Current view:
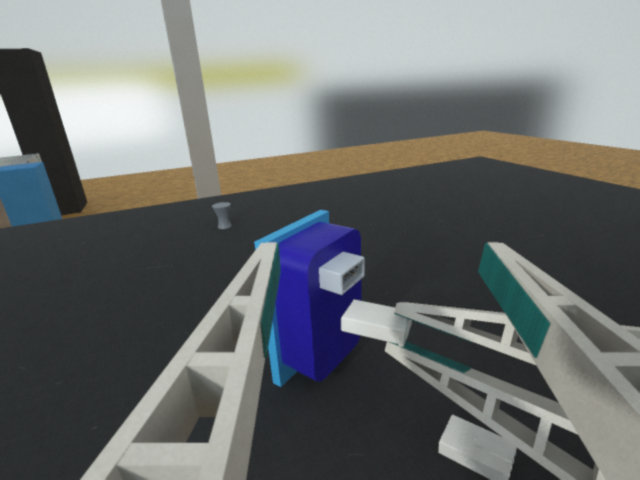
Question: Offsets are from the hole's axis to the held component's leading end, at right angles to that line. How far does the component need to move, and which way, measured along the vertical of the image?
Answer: 19 mm toward the top

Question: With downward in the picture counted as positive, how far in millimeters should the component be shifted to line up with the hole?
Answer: -19 mm

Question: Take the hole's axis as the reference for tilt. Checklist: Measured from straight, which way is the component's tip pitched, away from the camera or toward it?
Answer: The tip is pitched 11° toward the camera.

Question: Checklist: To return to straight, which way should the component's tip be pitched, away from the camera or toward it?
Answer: The tip should be pitched 11° away from the camera.

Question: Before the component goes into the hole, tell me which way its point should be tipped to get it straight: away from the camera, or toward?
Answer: Away

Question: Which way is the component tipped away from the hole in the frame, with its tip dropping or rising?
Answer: dropping

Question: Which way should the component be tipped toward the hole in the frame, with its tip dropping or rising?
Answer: rising
